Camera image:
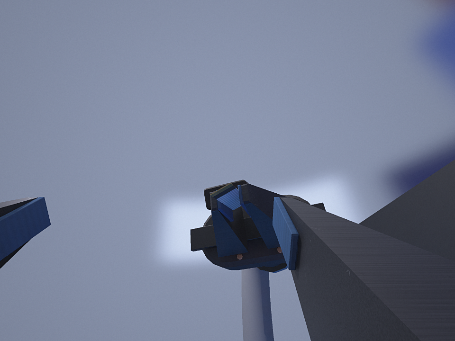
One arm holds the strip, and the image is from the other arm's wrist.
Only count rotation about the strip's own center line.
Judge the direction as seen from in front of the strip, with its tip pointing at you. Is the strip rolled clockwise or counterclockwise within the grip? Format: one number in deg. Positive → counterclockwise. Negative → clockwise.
17

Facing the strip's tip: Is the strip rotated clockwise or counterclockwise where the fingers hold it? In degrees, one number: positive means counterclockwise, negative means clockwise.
17

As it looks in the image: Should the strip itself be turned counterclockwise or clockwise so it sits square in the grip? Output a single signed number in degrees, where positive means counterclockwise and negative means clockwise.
-17
